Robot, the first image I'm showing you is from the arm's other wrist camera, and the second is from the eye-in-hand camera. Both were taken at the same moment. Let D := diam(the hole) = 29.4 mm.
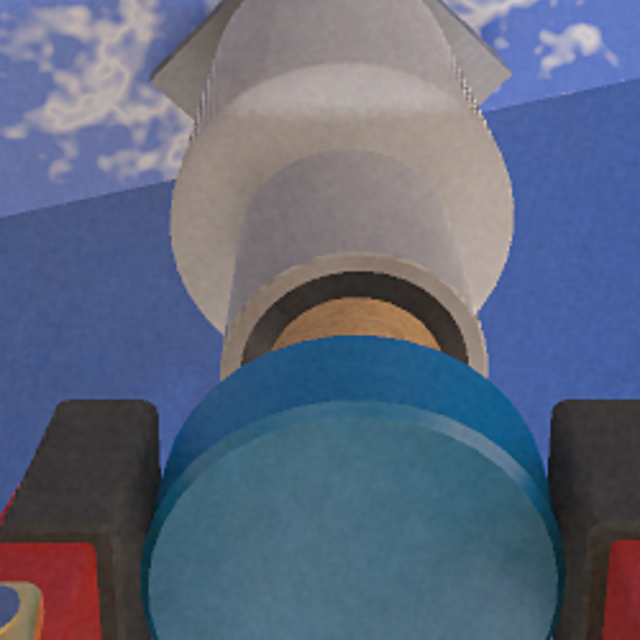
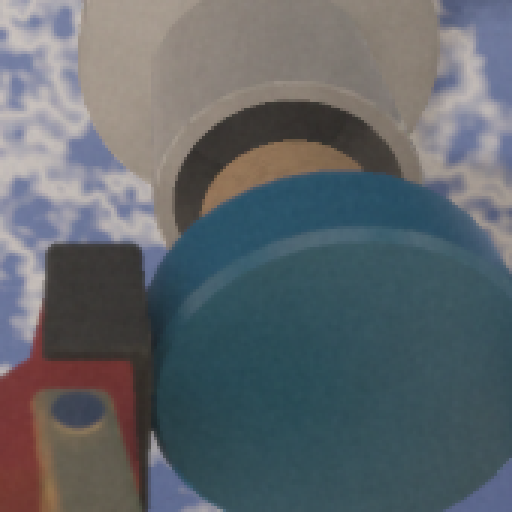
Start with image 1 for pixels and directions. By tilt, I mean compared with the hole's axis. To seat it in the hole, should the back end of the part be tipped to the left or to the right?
right

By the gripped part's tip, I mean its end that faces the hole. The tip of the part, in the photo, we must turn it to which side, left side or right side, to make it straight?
left

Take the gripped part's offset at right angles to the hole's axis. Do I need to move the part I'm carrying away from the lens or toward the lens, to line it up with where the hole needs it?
I need to move it away from the lens.

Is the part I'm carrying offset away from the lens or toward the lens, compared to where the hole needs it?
It's offset toward the lens.
